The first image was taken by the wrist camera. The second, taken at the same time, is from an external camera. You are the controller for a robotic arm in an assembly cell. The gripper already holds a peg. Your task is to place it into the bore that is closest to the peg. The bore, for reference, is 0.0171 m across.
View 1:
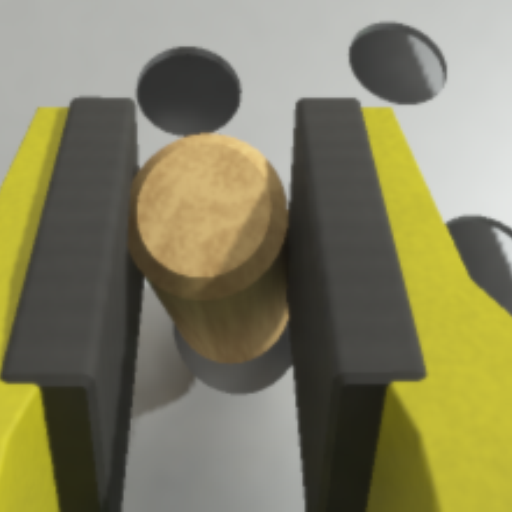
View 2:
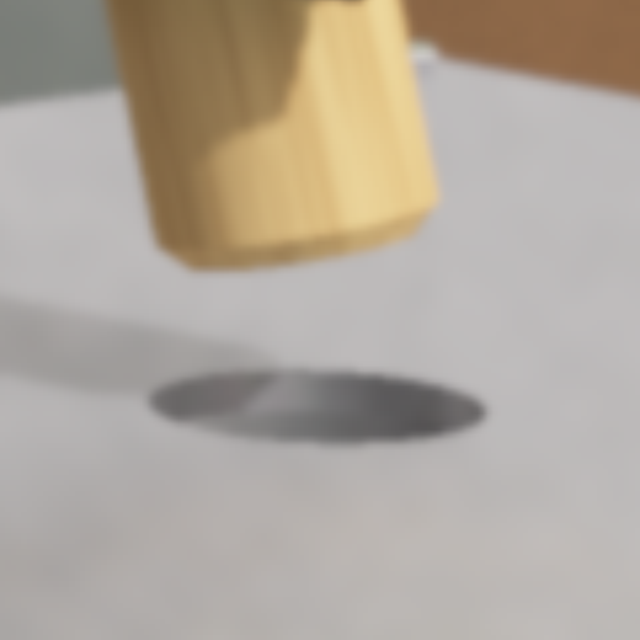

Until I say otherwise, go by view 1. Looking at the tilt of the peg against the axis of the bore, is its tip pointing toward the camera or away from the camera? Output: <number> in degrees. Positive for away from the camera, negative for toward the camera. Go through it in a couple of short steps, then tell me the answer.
Tip at (232, 300)
30 mm back along its center line: (210, 230)
If it were straight, that would be at (261, 192)
The difference has a component of 48.9 px toward the camera
At about 9.9 px/mm, that's 48.9 / 9.9 = 4.9 mm
Its top leans asin(4.9 / 30) = 9° that way, so its tip points away from the camera
Final answer: 9
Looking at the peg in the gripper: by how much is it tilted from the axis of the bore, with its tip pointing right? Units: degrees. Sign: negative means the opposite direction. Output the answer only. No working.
7
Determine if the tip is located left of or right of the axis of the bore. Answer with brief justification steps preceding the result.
Tip at (232, 300), bore at (237, 322)
Gap along the axis ≈ 7.8 mm
Pushed straight in, it lands at (226, 320)
Its miss has a component of 11.5 px left
Scale that way ≈ 7.63 px/mm
Offset = 11.5 / 7.63 = 1.5 mm
Final answer: Left
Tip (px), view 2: (302, 249)
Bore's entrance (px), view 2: (316, 405)
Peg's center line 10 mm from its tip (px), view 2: (261, 57)
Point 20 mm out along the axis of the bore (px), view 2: (310, 19)
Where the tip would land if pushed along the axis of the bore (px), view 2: (304, 399)
